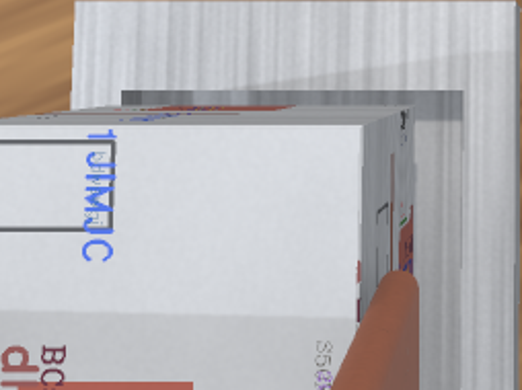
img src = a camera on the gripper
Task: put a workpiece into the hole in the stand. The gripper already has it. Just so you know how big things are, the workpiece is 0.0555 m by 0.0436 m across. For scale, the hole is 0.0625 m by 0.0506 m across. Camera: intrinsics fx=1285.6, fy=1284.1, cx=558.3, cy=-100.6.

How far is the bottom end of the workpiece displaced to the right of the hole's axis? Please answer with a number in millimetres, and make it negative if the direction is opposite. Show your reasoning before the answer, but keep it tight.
Leading end at (255, 308), hole at (287, 308)
Gap along the axis ≈ 8.6 mm
Pushed straight in, it lands at (268, 296)
Its miss has a component of 18.5 px left
Scale that way ≈ 6.89 px/mm
Offset = 18.5 / 6.89 = 2.7 mm
Answer: -2.7

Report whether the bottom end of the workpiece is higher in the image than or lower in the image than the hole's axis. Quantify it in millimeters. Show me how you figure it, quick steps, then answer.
Leading end at (255, 308), hole at (287, 308)
Gap along the axis ≈ 8.6 mm
Pushed straight in, it lands at (268, 296)
Its miss has a component of 11.3 px toward the top of the picture
Scale that way ≈ 7.09 px/mm
Offset = 11.3 / 7.09 = 1.6 mm
Answer: 1.6 mm higher

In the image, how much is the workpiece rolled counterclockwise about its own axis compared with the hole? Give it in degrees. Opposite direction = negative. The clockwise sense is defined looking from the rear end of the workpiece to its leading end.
0
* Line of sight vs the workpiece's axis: 17°
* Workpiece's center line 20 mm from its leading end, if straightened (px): (216, 340)
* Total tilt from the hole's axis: 0°
